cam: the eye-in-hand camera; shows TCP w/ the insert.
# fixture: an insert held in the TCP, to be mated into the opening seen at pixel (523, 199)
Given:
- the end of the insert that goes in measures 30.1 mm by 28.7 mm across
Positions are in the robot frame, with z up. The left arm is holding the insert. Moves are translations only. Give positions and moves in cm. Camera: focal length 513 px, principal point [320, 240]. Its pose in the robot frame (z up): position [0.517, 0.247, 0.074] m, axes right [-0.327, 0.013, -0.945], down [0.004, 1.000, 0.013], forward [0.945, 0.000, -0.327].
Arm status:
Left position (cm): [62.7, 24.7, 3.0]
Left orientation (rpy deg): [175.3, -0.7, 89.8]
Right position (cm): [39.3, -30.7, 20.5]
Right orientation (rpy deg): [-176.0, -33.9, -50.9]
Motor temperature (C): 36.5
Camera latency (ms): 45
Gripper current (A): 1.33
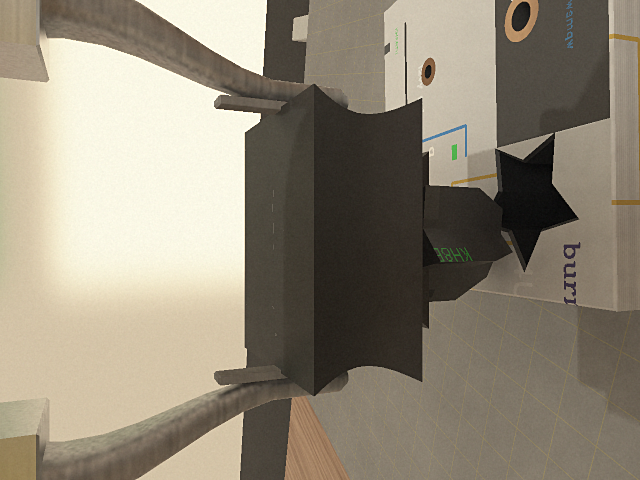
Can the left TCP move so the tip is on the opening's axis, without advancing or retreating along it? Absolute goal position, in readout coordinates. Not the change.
[61.4, 23.7, 3.0]
